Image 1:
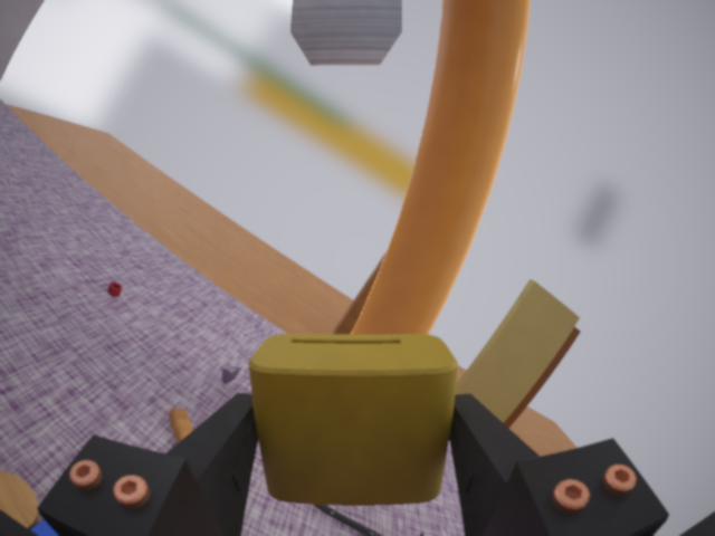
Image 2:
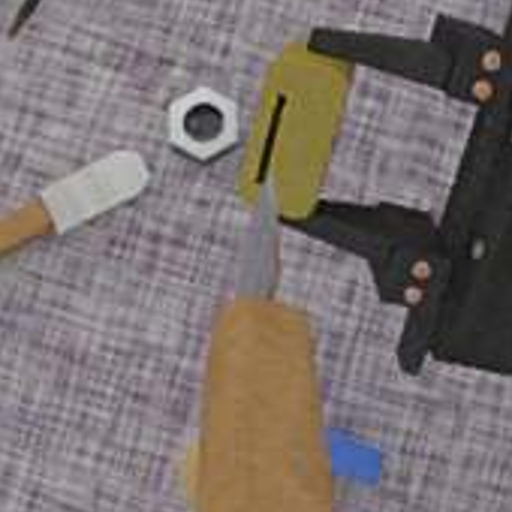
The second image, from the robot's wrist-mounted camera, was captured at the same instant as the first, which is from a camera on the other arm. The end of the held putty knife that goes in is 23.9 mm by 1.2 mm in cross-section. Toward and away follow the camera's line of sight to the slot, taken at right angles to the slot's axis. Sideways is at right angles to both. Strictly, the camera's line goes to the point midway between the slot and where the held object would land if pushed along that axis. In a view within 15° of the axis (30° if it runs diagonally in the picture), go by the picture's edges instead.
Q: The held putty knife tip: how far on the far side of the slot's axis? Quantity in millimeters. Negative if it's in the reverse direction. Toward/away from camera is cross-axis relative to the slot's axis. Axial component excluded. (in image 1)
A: -5
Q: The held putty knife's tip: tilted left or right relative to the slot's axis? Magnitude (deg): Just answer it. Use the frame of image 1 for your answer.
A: 0.6 degrees left
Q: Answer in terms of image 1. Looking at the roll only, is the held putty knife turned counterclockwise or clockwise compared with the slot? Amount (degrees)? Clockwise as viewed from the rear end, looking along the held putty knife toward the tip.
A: 1.2 degrees clockwise
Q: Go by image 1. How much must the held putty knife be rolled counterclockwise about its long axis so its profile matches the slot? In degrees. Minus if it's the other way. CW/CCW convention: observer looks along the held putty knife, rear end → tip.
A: 1.2
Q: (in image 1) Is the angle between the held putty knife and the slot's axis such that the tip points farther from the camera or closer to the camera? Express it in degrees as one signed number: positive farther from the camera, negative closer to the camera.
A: 9.0
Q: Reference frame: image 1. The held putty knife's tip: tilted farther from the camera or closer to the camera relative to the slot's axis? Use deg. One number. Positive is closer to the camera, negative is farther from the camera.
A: -9.0
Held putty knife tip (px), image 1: [345, 64]
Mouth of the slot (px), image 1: [345, 341]
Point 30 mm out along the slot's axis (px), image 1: [344, 206]
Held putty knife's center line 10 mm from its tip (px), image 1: [346, 23]
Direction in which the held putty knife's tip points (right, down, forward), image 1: [-0.02, 0.96, 0.28]
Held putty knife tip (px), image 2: [253, 221]
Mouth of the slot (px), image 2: [270, 140]
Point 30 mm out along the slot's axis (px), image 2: [253, 173]
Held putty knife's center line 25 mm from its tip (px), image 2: [254, 271]
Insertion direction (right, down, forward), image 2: [0.07, -0.42, 0.91]
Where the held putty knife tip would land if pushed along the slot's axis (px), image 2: [287, 145]
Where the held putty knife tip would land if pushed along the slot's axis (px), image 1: [345, 349]
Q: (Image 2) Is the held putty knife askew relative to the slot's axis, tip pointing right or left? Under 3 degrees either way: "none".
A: Left
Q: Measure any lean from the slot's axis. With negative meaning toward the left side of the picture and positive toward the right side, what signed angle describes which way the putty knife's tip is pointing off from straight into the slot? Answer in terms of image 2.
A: -8.6°
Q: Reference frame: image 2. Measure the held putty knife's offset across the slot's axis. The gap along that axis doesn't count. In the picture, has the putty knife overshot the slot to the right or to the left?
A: It has overshot to the right.
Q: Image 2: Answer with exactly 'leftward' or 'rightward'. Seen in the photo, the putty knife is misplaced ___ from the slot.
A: rightward
